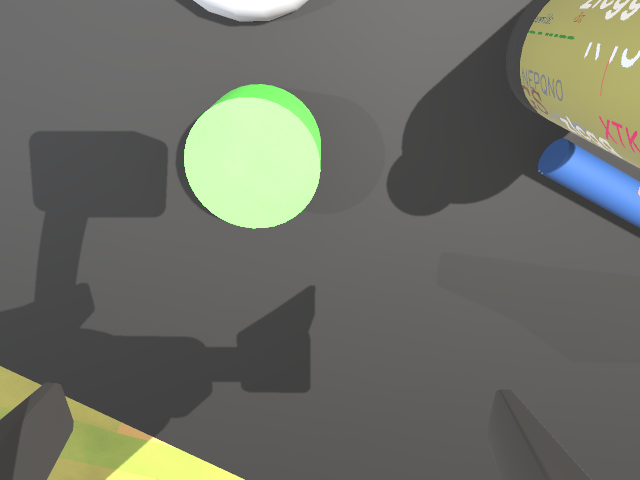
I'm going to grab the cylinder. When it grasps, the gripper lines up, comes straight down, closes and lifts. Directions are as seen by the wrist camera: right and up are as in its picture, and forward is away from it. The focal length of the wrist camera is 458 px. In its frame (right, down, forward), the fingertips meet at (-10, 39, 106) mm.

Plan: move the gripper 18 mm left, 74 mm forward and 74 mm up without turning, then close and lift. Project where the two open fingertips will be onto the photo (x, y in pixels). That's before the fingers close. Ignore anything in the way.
(125, 148) and (375, 150)

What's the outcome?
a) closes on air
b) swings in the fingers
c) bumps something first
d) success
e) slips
d

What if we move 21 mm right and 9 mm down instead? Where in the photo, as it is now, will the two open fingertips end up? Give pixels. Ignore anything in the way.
(159, 441) and (584, 448)

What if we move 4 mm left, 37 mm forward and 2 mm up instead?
(119, 354) and (433, 359)

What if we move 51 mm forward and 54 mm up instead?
(148, 193) and (435, 196)

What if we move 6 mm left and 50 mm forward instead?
(131, 351) and (418, 355)
